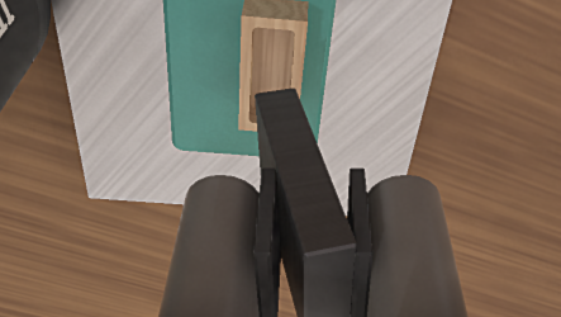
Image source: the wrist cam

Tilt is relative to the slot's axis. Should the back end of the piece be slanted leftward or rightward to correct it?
It should be slanted leftward.
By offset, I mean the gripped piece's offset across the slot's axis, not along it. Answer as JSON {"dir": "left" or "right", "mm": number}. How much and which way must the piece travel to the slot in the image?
{"dir": "left", "mm": 2.1}
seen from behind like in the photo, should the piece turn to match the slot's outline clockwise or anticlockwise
clockwise
